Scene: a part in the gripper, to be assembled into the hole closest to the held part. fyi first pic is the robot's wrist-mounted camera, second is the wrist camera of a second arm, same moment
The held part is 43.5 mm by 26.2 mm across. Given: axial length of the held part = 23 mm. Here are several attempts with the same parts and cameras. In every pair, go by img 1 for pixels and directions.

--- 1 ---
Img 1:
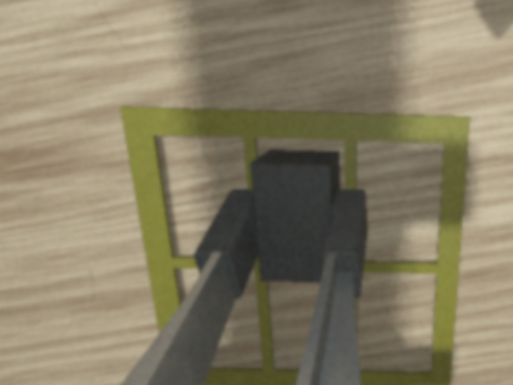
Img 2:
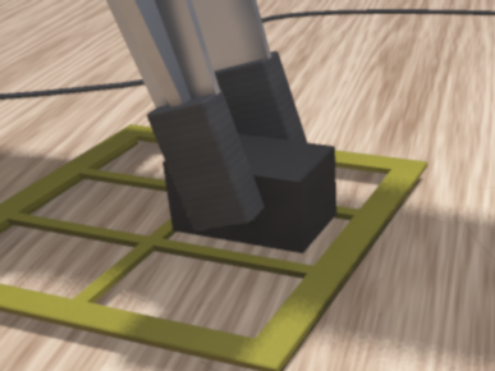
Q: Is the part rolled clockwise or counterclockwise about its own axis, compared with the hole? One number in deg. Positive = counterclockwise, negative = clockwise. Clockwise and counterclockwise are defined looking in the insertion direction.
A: 0

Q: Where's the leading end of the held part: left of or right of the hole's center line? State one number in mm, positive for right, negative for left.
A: 2.4

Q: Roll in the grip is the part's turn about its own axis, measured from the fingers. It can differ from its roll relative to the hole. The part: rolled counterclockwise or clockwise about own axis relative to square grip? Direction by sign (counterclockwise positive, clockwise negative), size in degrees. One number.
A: -2

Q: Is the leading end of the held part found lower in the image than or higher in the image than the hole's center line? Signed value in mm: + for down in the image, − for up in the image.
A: 0.1

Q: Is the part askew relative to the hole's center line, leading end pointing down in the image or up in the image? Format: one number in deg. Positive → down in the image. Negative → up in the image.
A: 0

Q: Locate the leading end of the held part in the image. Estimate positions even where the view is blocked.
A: [307, 204]

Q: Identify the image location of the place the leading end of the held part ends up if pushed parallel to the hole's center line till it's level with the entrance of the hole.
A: [308, 203]

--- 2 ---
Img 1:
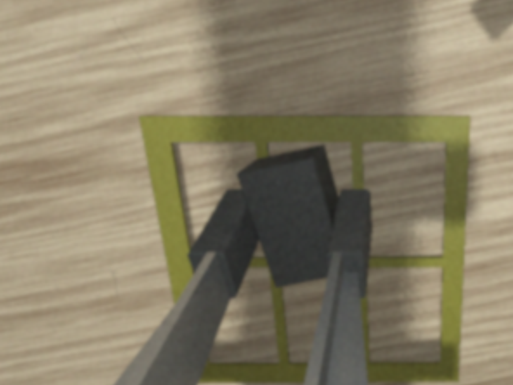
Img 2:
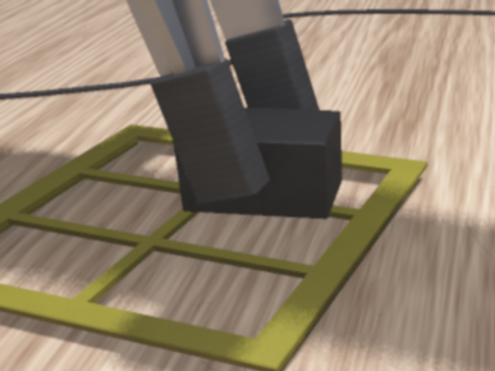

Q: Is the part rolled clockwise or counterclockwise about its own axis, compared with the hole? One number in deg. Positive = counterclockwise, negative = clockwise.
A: 12

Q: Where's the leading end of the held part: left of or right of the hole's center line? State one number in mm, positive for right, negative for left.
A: 0.0

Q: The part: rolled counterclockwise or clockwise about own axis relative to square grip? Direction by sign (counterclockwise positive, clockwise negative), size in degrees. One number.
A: 12

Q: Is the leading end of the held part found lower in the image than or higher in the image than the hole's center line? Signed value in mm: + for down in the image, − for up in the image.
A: -2.7

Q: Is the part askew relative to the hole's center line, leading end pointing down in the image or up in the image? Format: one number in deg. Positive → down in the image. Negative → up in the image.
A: 0

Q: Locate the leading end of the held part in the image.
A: [307, 204]

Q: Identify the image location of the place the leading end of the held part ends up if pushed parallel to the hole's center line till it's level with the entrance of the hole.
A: [312, 196]

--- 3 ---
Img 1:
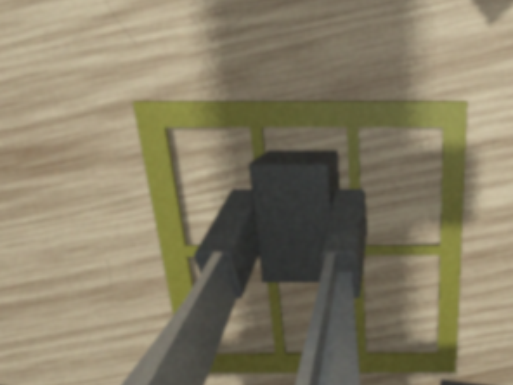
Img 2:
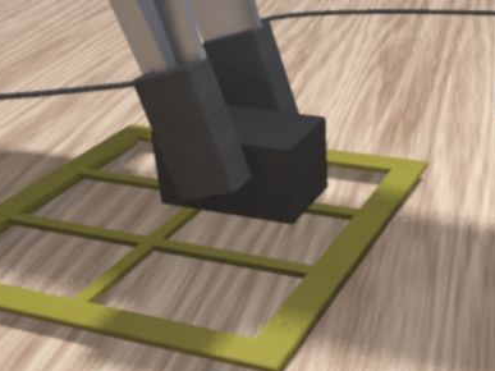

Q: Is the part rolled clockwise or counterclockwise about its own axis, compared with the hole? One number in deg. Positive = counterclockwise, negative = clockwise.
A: 0

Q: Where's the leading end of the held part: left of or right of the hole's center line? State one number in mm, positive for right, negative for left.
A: 1.5

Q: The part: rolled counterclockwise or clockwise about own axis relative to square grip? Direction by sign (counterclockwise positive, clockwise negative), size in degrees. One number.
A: 0

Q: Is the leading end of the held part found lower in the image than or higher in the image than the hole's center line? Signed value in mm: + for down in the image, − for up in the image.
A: 3.1

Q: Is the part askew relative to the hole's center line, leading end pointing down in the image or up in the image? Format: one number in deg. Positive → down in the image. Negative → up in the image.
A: 0

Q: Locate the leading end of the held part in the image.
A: [307, 204]

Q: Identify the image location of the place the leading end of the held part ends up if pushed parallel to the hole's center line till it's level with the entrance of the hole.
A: [312, 196]

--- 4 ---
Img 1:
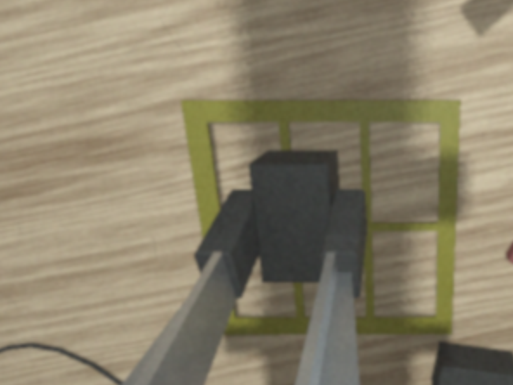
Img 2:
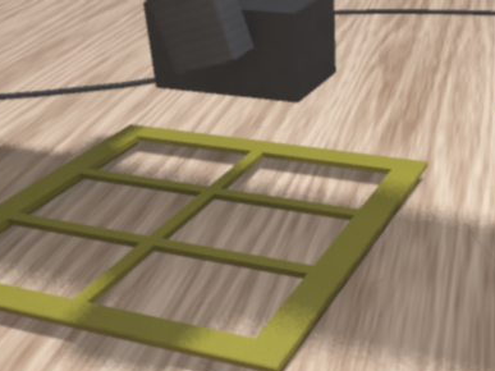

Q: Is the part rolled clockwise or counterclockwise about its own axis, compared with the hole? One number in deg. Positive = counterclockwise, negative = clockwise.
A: 0

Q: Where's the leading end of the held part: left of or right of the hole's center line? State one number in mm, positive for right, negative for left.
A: 0.0

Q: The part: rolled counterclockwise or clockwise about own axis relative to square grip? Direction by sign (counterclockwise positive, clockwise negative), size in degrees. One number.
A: 0

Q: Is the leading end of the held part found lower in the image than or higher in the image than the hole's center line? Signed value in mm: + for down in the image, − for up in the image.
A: 0.0

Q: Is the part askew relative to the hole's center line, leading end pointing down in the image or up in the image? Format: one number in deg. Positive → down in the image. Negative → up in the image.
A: 0

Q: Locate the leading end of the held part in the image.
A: [307, 204]

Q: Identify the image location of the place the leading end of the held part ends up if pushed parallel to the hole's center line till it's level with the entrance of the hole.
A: [326, 174]
